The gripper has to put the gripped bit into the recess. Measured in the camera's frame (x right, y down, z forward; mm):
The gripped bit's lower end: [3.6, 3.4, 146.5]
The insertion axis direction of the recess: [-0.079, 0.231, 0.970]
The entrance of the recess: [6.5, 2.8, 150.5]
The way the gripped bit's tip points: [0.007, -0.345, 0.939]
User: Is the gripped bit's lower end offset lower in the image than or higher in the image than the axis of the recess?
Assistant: Lower
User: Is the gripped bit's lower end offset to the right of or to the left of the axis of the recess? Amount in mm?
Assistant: 3.1 mm left
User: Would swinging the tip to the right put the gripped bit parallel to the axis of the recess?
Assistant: No
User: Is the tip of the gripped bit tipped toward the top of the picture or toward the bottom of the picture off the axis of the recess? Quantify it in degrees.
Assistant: 33.6° up
